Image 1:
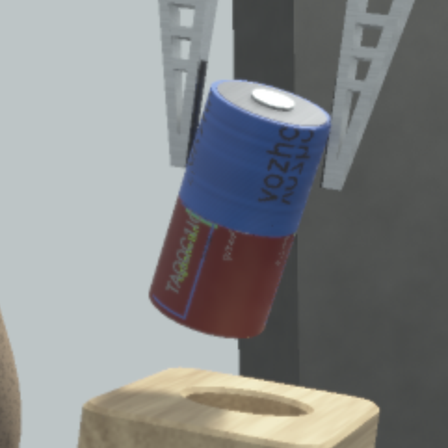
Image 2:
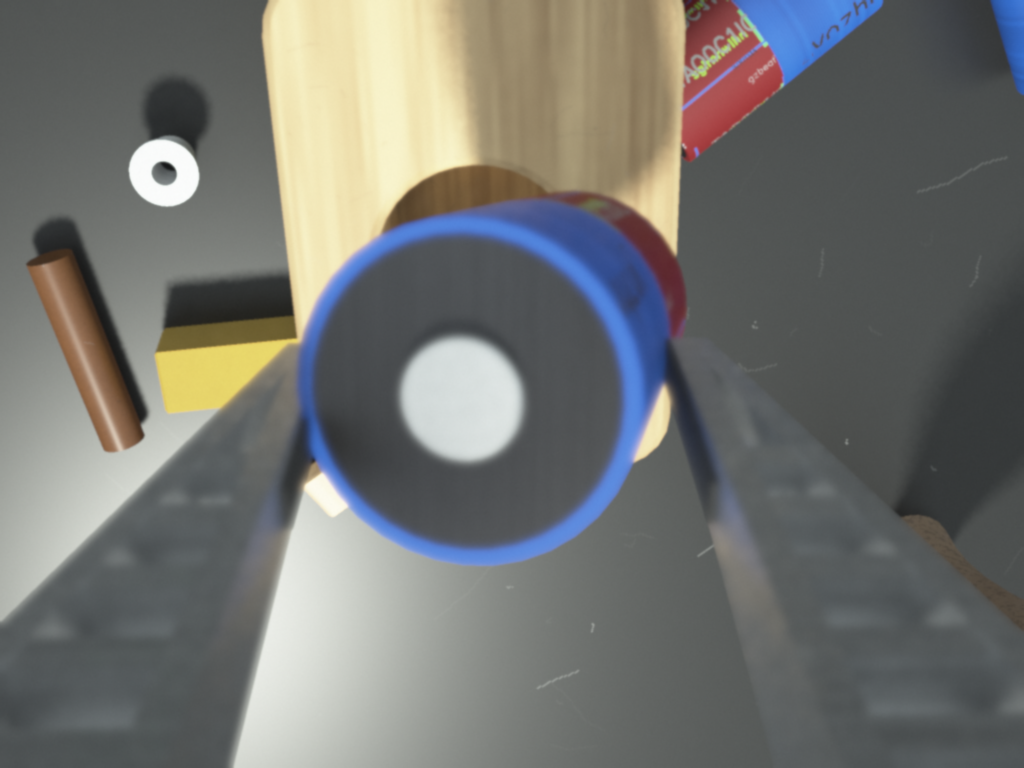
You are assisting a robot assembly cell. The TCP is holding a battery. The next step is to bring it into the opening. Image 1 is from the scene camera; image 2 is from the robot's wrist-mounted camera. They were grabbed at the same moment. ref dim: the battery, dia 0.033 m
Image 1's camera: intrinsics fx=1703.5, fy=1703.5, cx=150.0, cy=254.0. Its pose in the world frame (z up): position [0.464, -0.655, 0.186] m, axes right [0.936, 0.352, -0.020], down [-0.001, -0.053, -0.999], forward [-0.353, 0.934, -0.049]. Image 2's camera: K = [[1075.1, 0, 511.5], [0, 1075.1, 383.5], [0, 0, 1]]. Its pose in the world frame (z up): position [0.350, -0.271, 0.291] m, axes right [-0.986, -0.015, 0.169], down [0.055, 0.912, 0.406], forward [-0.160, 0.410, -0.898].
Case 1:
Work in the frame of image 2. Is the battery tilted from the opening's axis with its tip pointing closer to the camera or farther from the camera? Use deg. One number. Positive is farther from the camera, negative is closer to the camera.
13.3
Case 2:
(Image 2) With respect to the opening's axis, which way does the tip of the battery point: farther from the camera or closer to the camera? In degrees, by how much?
13.3° farther
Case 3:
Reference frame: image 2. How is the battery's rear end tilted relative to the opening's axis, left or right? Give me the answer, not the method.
left
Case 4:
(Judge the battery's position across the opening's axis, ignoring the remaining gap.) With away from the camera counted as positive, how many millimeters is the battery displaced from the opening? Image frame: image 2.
-0.8 mm
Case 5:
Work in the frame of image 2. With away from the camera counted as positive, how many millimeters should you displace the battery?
0.8 mm
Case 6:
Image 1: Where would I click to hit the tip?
(206, 310)
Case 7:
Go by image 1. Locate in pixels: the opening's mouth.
(246, 400)
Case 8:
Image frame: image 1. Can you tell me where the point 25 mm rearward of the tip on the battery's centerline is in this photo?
(232, 227)
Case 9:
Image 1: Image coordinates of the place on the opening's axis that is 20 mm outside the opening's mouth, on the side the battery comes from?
(256, 328)
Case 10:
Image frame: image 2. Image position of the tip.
(572, 305)
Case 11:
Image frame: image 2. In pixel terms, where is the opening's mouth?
(477, 268)
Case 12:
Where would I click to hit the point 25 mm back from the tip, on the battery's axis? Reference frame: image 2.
(539, 333)
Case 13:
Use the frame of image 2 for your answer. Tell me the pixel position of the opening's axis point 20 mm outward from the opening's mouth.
(475, 311)
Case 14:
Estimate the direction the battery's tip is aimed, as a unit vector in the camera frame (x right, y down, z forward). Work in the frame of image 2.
[0.22, -0.21, 0.95]
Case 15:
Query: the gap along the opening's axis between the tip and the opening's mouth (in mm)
22.8
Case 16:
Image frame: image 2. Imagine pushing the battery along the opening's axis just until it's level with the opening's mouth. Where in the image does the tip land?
(563, 257)
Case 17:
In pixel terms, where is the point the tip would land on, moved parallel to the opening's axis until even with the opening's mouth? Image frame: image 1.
(195, 392)
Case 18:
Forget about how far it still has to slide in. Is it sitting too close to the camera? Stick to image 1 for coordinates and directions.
No
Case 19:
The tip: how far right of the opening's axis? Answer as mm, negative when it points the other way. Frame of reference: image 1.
-14.1
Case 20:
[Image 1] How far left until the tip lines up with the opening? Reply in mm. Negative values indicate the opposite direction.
-14.1
